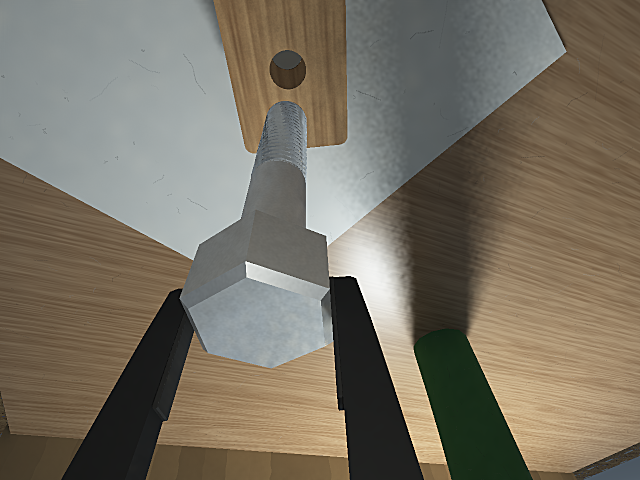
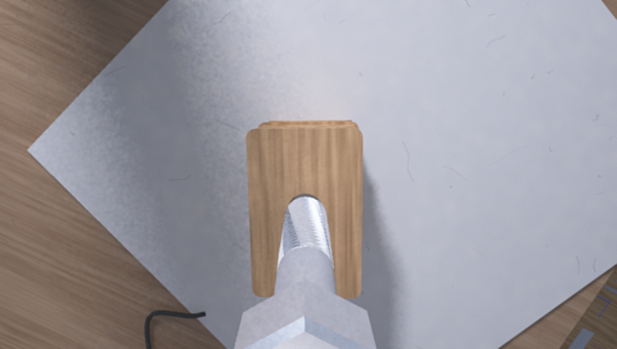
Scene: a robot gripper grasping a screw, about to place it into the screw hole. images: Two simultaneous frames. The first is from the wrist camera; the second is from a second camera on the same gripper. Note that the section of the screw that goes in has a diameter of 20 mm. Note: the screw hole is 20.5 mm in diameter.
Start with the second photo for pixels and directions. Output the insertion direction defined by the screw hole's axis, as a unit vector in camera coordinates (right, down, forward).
[0.06, -0.21, 0.98]

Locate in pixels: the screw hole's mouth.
[305, 210]

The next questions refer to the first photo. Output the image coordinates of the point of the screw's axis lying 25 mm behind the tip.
[283, 142]

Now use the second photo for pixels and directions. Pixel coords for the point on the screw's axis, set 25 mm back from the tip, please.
[305, 234]

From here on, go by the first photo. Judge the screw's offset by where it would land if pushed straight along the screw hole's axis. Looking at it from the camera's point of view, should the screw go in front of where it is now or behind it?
front

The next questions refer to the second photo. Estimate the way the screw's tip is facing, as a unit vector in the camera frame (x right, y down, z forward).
[0.00, -0.23, 0.97]

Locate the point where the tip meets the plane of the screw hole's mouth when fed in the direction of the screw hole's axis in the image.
[310, 192]

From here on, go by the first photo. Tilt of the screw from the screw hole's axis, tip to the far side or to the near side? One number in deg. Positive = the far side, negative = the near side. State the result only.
1.2

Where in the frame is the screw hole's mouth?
[287, 70]

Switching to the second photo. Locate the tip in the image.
[305, 215]

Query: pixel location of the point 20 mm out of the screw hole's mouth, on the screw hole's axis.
[303, 221]

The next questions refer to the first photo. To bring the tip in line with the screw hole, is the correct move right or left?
Right

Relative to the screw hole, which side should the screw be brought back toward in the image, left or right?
Right

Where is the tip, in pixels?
[286, 120]

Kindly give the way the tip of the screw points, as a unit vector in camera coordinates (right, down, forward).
[-0.02, -0.63, 0.78]

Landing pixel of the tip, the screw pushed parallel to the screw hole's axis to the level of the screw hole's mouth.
[285, 90]

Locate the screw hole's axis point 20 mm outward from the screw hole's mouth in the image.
[288, 81]

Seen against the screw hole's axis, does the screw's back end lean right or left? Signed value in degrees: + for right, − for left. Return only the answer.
-3.5
